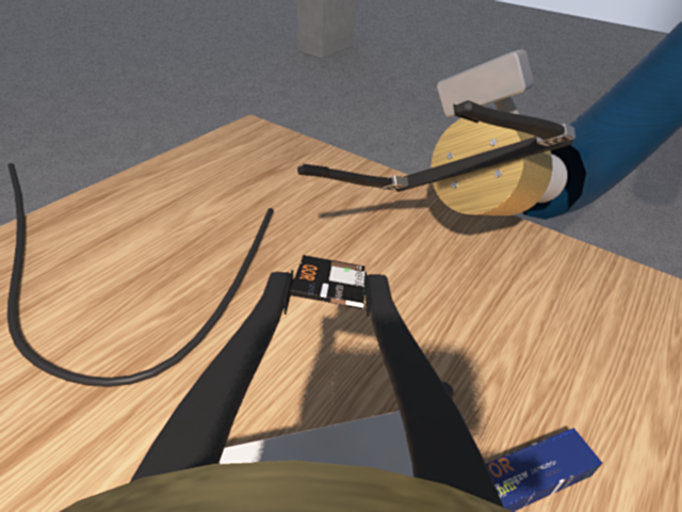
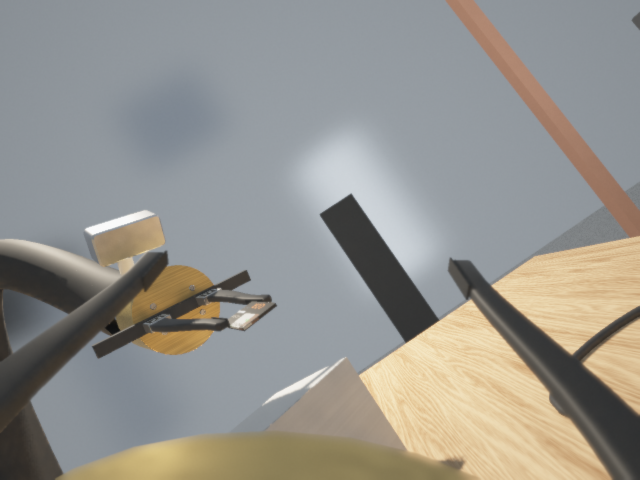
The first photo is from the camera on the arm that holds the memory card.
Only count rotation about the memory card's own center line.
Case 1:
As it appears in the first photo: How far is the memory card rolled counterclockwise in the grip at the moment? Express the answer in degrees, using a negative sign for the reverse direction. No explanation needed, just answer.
-8

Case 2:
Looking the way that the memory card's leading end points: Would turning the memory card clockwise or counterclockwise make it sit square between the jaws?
Counterclockwise

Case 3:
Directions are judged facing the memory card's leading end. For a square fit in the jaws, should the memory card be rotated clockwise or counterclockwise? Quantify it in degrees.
Clockwise, 8°

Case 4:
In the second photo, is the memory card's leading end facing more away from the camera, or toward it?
Toward

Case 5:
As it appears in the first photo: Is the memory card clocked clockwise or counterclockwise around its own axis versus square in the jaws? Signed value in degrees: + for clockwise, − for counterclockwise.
8
